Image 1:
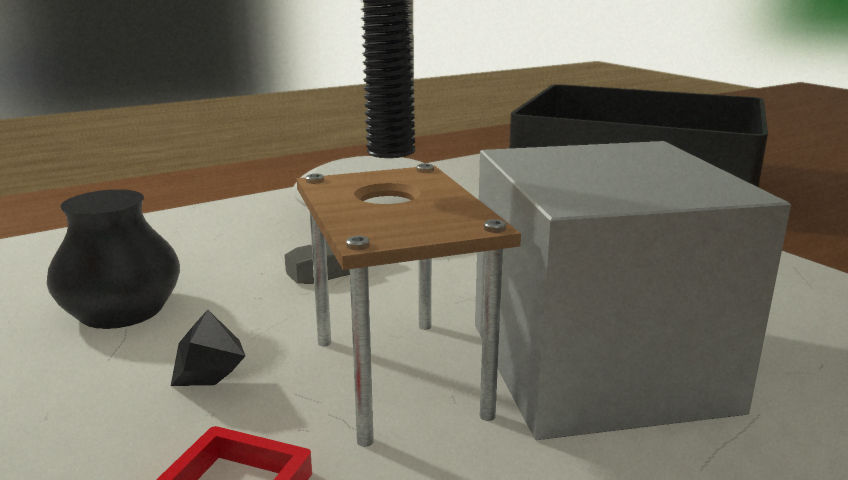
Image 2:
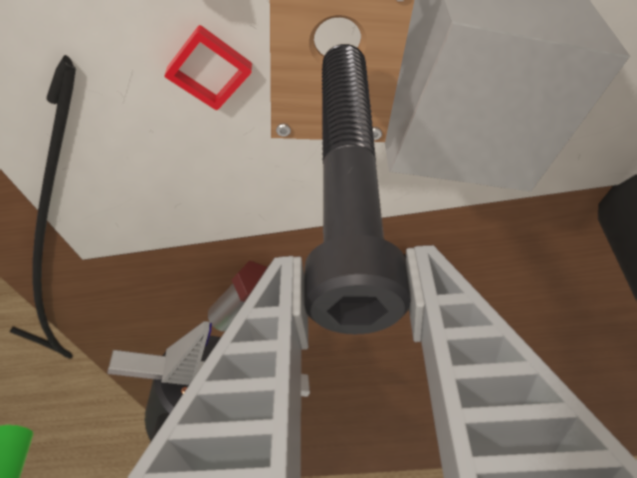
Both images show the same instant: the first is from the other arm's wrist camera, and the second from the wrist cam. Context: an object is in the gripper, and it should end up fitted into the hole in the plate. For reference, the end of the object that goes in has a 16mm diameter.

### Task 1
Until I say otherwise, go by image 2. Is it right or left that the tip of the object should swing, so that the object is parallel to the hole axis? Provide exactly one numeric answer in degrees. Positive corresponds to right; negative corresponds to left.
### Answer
-1
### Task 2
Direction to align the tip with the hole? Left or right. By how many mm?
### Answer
Left, 2 mm
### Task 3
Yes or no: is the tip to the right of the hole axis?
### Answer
Yes
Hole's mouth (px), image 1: (387, 193)
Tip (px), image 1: (391, 152)
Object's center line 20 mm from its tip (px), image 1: (389, 88)
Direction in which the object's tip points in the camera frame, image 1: [0.02, 0.93, 0.38]
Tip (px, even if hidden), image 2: (343, 62)
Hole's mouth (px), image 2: (337, 43)
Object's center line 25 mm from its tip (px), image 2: (346, 105)
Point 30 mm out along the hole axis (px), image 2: (341, 90)
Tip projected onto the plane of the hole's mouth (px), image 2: (342, 42)
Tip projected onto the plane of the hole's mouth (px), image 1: (391, 192)
